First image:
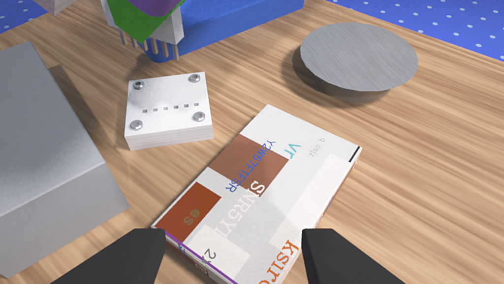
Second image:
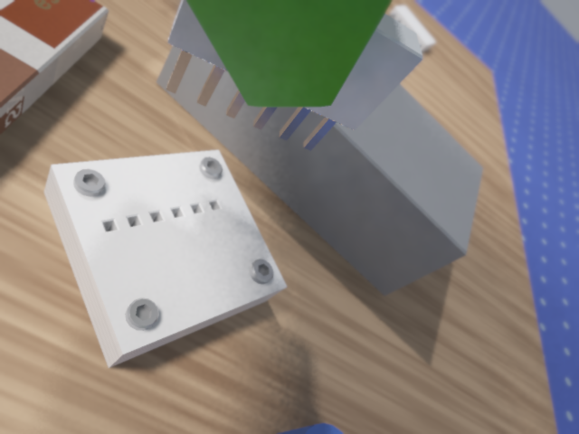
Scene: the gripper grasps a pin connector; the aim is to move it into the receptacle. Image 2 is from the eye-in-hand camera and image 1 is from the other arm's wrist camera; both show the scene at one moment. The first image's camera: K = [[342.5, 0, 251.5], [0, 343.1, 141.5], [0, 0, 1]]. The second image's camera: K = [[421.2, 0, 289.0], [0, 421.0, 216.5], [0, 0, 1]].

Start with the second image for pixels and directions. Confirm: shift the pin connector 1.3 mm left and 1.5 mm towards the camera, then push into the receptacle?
No. Swing the pin connector's top 2 degrees right, pivoting on its bottom. Turn it 33 degrees counterclockwise, as seen from its top. Then make that move, and slide it straight in.
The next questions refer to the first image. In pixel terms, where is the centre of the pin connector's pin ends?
(150, 51)
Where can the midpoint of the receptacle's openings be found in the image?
(170, 107)
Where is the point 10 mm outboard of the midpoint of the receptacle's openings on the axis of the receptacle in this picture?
(166, 92)
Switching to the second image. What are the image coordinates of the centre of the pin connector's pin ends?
(244, 119)
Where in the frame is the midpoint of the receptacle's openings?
(167, 214)
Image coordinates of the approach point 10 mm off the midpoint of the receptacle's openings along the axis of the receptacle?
(184, 190)
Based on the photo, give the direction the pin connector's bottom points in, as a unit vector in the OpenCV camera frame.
[-0.50, 0.49, 0.72]
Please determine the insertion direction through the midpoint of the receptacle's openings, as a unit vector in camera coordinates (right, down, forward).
[-0.54, 0.48, 0.69]
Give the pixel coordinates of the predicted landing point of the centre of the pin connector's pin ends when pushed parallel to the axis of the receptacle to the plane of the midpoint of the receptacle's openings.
(175, 213)
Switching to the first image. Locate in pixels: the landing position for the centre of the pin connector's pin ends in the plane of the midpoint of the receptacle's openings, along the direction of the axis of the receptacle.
(166, 107)
